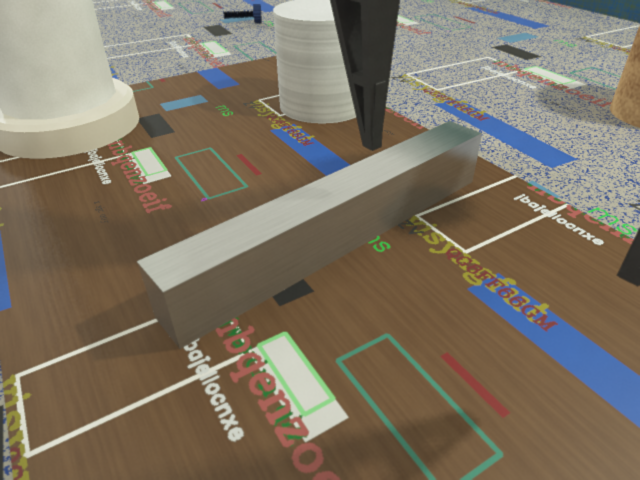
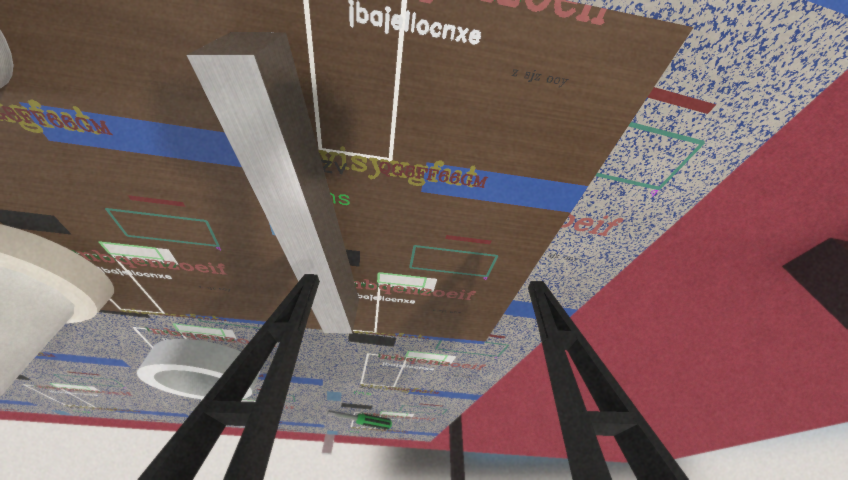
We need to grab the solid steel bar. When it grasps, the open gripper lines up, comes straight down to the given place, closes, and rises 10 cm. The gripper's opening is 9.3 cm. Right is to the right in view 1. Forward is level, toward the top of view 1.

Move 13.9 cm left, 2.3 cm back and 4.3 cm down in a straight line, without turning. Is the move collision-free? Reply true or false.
true
